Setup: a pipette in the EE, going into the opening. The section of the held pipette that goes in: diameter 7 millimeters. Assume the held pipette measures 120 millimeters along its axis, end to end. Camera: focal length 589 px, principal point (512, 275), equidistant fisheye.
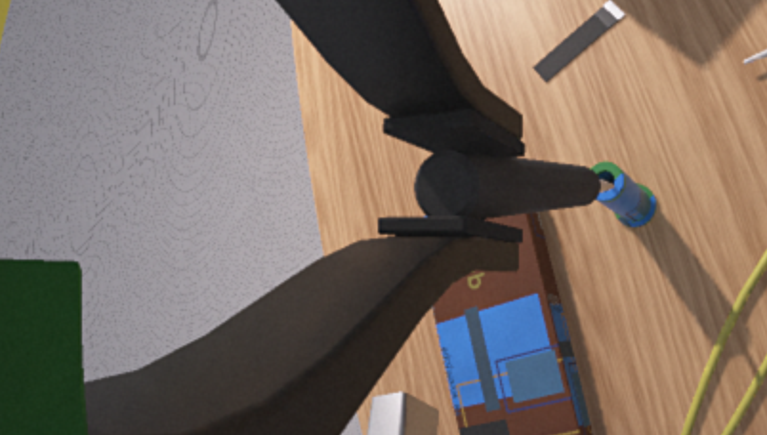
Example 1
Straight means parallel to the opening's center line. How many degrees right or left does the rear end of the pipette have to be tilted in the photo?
4° left.

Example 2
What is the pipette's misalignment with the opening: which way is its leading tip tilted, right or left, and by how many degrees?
Left, 4 degrees

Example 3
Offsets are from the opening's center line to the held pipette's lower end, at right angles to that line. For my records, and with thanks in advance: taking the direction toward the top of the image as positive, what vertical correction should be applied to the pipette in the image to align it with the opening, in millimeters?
+2.2 mm

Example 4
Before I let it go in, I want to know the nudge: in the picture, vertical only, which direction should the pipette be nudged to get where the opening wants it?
Up

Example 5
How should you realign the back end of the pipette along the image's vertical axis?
Tilt it up

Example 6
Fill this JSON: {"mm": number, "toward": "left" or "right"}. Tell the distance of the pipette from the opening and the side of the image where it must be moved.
{"mm": 3.0, "toward": "left"}
